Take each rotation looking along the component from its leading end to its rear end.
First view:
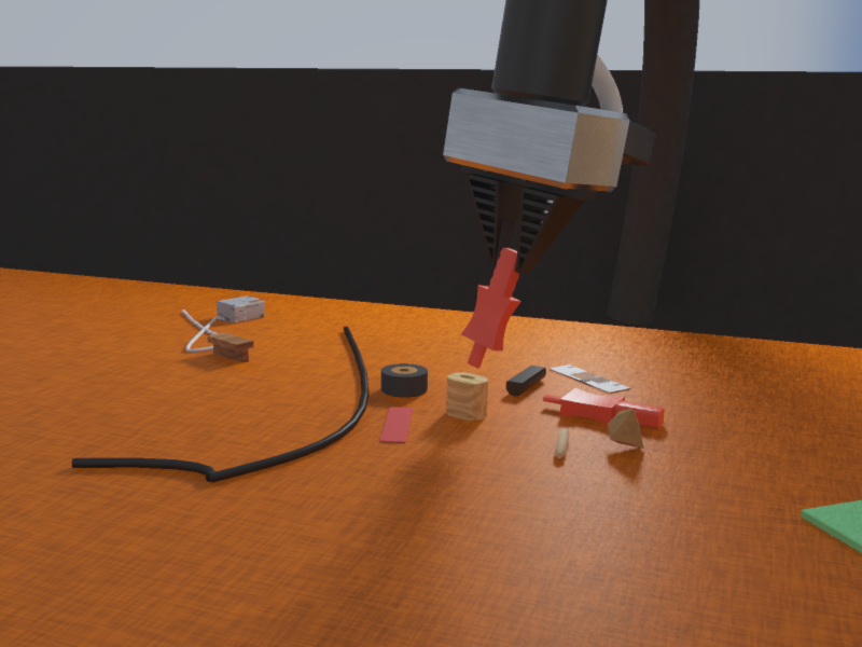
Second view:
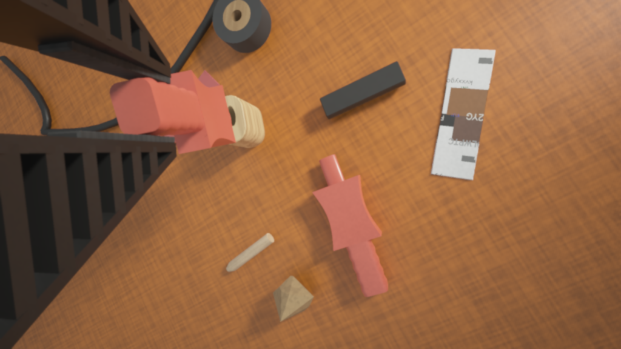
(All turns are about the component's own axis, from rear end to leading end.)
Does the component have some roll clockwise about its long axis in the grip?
yes
